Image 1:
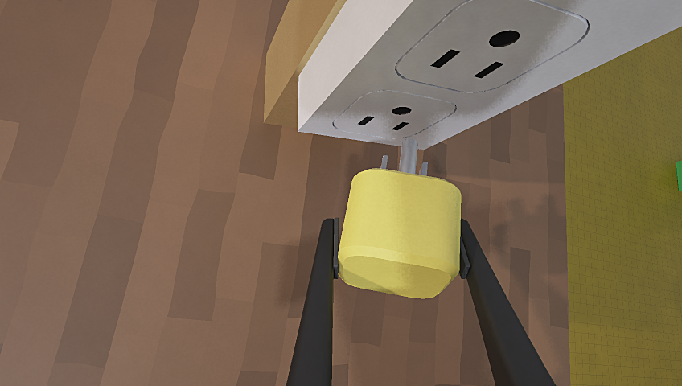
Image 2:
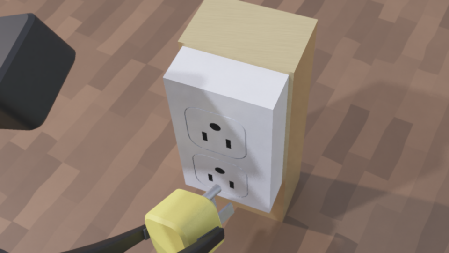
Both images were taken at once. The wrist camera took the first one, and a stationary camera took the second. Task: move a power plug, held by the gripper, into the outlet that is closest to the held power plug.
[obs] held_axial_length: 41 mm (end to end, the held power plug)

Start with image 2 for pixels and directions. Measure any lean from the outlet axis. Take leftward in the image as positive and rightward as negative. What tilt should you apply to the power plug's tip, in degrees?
20°
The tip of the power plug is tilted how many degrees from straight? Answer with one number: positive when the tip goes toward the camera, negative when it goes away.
-9°
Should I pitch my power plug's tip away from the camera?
No.
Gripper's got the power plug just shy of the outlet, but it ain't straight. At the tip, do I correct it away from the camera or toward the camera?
Toward
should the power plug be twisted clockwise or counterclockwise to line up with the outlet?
clockwise
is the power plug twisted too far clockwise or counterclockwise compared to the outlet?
counterclockwise
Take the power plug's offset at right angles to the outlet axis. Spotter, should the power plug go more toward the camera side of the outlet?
No
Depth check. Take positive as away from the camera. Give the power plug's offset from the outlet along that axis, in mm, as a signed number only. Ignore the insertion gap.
-1
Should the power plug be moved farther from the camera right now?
Yes
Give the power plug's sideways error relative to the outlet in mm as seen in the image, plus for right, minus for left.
+5 mm
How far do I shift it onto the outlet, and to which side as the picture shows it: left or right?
5 mm to the left
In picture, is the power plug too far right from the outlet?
Yes
